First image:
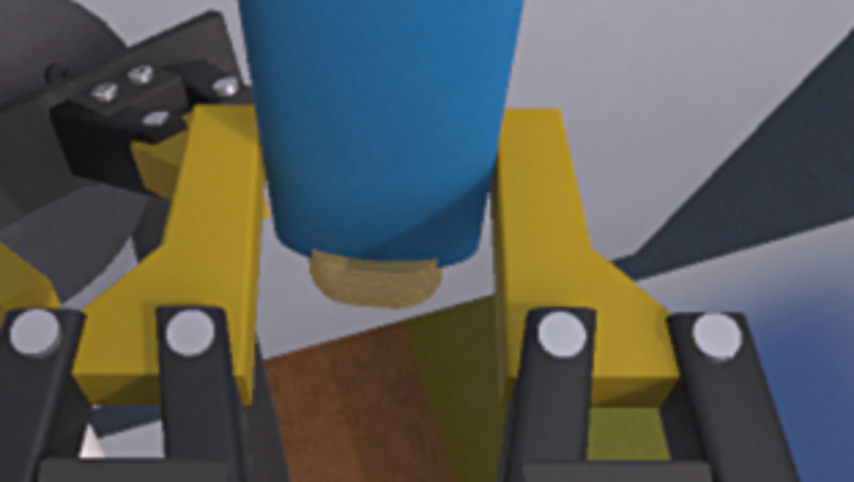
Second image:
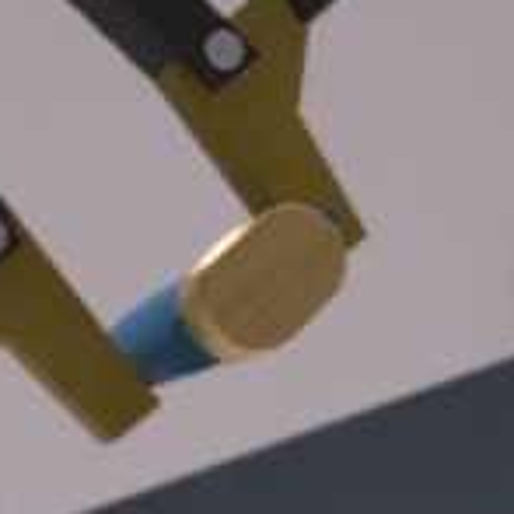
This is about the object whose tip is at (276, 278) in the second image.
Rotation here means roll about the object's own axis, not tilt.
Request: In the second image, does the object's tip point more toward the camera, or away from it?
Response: Toward
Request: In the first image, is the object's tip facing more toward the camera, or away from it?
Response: Away
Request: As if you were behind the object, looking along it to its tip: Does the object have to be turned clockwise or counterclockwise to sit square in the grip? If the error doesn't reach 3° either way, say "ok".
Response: Counterclockwise
